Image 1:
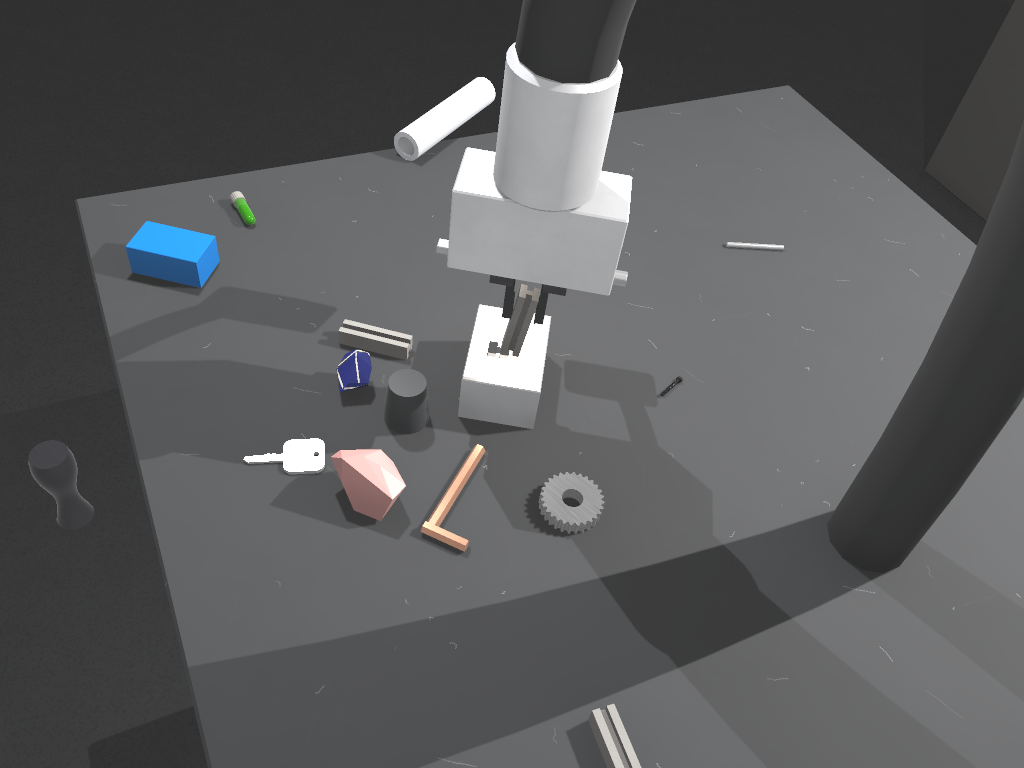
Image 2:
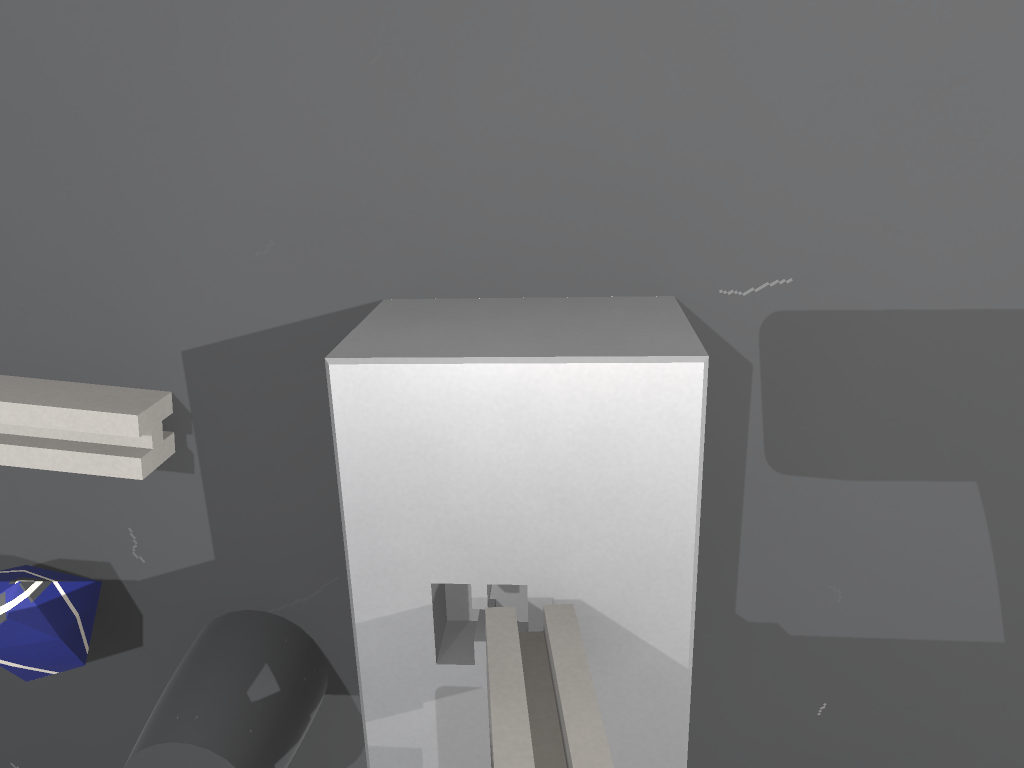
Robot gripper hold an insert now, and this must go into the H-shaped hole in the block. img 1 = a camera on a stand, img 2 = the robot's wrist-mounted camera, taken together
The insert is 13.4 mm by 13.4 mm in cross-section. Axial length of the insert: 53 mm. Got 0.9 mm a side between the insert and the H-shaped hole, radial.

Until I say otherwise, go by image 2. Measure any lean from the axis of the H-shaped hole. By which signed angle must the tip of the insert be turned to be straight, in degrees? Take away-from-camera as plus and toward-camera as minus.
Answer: -3°

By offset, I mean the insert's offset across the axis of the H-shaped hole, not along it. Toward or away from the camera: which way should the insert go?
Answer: Away from the camera

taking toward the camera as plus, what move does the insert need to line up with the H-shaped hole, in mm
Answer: -0.9 mm

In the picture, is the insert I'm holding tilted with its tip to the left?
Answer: Yes

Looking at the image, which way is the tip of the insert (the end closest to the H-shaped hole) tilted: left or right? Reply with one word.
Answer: left

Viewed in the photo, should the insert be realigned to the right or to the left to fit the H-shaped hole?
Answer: Left
